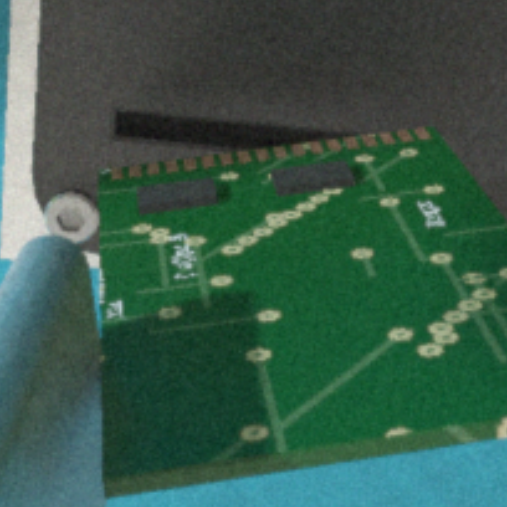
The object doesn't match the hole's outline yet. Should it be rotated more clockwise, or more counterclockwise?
It should be rotated more clockwise.
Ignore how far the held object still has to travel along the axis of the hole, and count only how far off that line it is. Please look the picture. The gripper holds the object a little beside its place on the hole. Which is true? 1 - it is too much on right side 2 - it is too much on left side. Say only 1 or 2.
2
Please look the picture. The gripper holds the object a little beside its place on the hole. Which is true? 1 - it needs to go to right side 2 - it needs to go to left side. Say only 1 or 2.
1
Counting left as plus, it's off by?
0.8 mm
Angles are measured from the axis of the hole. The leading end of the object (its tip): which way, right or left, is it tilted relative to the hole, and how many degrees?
Left, 8°
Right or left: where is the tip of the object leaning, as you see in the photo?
left
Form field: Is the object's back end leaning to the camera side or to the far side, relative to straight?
The back end leans 2° to the far side.
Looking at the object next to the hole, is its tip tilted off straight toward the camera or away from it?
Its tip is tilted off toward the camera.
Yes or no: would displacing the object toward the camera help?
No
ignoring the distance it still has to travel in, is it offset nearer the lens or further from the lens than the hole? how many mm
nearer the lens, 2.1 mm
